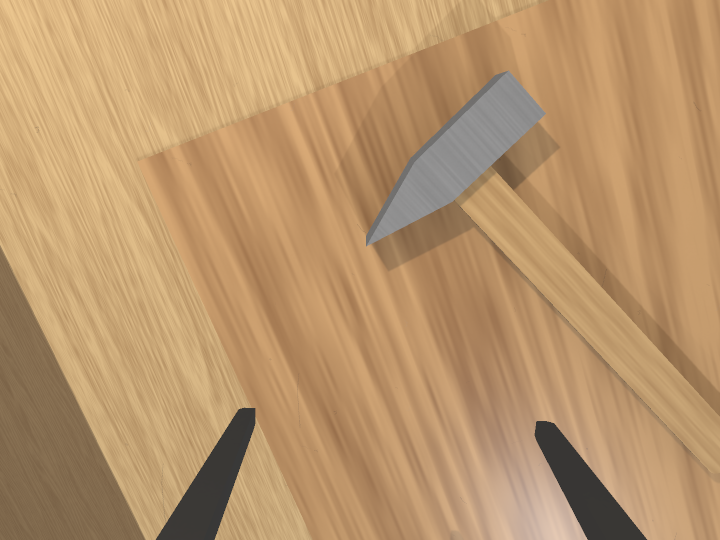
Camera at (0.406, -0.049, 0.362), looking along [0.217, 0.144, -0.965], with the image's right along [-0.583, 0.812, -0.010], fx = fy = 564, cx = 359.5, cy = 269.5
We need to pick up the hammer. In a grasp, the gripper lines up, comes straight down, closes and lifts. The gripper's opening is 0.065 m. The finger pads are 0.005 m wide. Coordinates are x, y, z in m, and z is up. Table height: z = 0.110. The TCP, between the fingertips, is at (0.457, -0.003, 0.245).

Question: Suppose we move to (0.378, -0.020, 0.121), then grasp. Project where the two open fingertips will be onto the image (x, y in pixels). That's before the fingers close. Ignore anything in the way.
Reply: (383, 98) and (542, 105)

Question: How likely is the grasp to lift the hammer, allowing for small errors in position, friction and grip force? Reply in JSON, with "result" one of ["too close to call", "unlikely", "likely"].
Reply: {"result": "too close to call"}
